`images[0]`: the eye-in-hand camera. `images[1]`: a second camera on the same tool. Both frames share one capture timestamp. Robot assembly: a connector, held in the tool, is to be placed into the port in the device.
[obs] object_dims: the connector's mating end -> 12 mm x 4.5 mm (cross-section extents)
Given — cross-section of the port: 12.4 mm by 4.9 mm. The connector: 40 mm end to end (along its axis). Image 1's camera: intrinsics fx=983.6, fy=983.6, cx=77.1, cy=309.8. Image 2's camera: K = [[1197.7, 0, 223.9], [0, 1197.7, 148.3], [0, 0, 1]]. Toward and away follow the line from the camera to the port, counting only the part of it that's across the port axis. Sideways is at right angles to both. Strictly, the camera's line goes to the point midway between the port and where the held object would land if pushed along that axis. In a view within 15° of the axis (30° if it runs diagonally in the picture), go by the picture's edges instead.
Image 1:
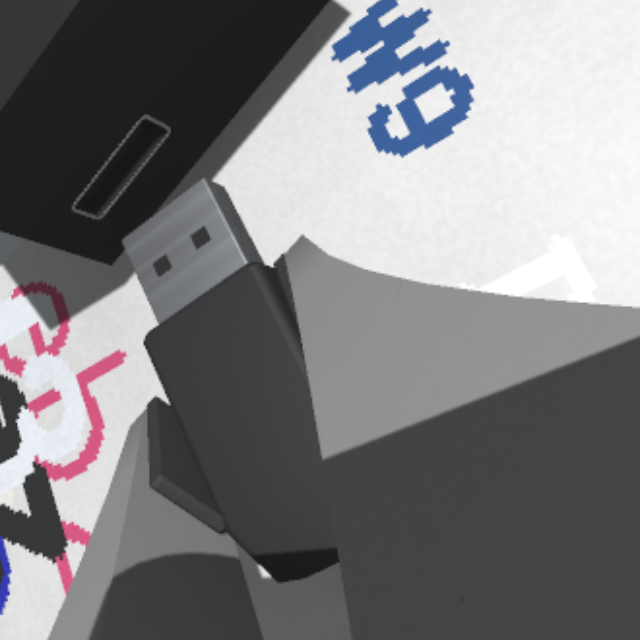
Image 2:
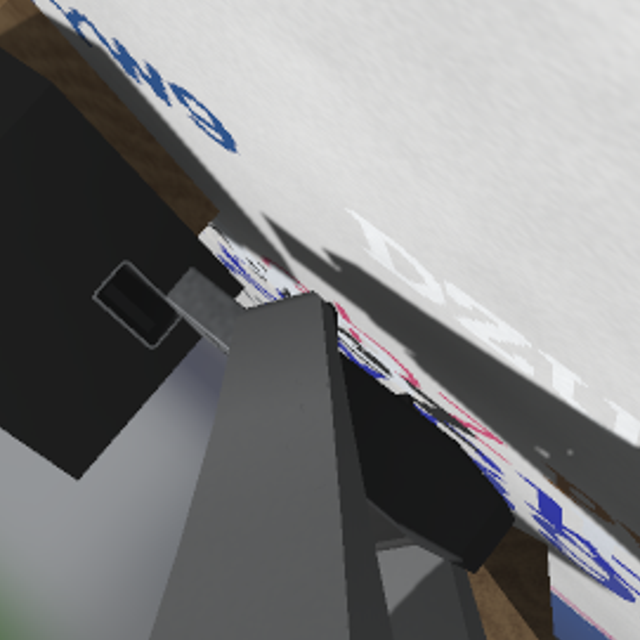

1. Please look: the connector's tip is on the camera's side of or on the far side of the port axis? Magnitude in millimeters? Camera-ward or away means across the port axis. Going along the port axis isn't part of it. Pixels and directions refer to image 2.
0.5 mm to the far side
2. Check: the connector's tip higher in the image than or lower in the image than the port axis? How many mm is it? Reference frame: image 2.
4.4 mm higher
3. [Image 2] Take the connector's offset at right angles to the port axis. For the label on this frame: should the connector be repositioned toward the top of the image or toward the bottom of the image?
Bottom
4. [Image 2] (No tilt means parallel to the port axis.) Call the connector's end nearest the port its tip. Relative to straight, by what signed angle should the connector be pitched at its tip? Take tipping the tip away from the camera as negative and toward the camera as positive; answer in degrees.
-15.1°
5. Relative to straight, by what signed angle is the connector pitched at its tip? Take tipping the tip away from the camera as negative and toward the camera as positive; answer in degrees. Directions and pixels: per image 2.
+15.1°
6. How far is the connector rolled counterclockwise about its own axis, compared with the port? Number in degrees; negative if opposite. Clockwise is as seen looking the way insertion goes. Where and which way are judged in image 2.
0.0
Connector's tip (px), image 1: [171, 213]
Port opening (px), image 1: [121, 169]
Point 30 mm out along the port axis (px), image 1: [295, 362]
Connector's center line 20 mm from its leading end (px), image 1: [248, 371]
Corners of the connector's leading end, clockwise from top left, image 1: [119, 240], [203, 175], [224, 185], [142, 247]
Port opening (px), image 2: [139, 305]
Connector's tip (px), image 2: [195, 300]
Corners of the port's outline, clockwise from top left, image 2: [124, 261], [180, 315], [152, 347], [94, 295]
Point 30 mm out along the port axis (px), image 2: [309, 452]
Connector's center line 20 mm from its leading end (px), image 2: [330, 409]
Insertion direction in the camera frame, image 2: [-0.59, -0.37, 0.72]
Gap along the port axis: 5.7 mm
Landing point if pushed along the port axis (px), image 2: [166, 277]
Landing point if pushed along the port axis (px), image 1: [142, 181]
